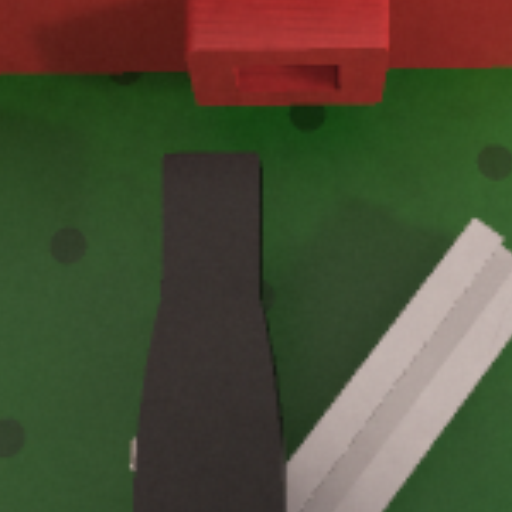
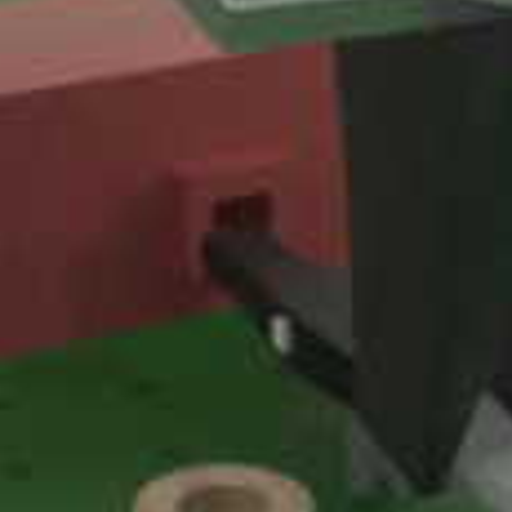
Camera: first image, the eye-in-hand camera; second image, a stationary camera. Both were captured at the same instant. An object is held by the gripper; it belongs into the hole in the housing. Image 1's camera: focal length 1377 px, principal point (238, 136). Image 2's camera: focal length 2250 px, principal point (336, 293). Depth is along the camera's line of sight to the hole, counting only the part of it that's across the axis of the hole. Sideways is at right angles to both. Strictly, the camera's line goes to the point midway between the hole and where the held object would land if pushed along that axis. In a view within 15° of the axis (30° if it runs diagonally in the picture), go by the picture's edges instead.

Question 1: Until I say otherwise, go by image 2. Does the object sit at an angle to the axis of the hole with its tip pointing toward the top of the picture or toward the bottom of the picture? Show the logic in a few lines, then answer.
Tip at (226, 246)
50 mm back along its center line: (405, 386)
If it were straight, that would be at (406, 366)
The difference has a component of 17.0 px toward the bottom of the picture
At about 7.34 px/mm, that's 17.0 / 7.34 = 2.3 mm
Its tail end leans asin(2.3 / 50) = 3° that way, so its tip points toward the top of the picture
Final answer: up
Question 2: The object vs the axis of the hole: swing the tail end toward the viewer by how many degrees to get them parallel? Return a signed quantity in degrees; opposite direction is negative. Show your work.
If it were straight, the object would be seen about 36° from end-on
It's seen about 38° from end-on
Its tail end leans 38 - 36 = 2° away from the viewer, so its tip points toward the viewer
Final answer: 2
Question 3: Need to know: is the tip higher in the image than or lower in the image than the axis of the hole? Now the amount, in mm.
lower, 4.9 mm
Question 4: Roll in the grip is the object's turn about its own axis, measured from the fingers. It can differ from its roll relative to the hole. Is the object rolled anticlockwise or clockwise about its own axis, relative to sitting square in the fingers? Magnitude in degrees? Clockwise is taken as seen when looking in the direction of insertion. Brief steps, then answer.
Across its tip, its midline runs from (201, 252) to (251, 239)
Square in the fingers, that would run from (201, 250) to (251, 241)
So it's rolled about 4° anticlockwise
Final answer: anticlockwise, 4°
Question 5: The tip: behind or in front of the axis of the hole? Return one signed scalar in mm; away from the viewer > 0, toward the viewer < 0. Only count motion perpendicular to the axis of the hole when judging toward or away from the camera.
-5.6
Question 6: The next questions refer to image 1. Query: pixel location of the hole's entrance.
(288, 78)
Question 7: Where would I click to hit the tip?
(213, 159)
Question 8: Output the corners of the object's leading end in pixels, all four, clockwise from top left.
(165, 152), (256, 151), (260, 165), (173, 166)
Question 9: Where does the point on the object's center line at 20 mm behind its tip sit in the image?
(213, 363)
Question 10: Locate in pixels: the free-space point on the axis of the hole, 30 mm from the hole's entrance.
(291, 380)
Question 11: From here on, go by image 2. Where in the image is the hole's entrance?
(242, 218)
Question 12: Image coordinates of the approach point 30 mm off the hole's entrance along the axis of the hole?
(342, 283)
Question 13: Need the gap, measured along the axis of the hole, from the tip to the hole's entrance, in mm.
8.2 mm
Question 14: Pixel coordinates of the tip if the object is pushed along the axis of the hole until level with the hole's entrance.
(200, 229)
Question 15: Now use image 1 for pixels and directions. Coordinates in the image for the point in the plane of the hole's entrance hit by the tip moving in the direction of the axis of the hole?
(214, 80)
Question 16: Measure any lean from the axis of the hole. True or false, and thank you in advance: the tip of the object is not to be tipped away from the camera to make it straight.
False
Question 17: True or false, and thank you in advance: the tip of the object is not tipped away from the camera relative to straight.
True
